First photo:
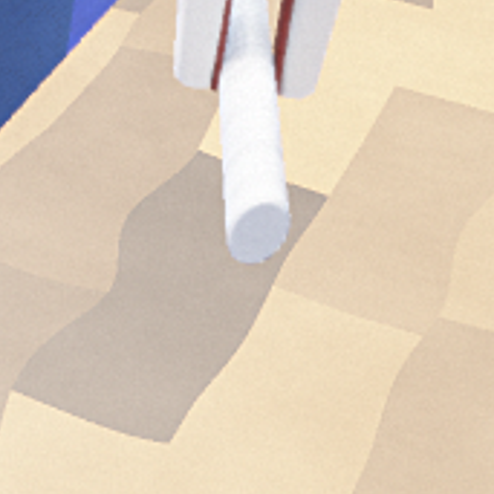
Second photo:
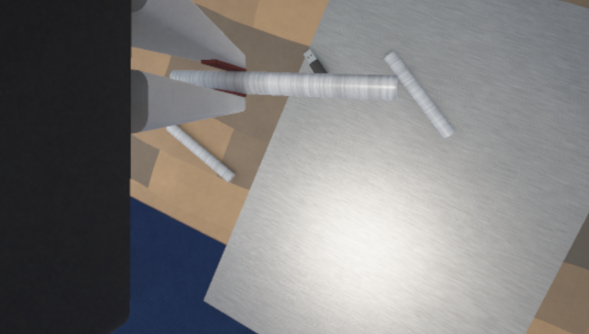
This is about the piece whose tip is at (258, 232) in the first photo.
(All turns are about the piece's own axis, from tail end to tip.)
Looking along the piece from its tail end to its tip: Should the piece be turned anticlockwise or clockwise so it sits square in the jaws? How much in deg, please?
clockwise, 21 degrees
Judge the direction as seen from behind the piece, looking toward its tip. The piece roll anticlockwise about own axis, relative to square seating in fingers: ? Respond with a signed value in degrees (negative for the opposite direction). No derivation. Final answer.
21
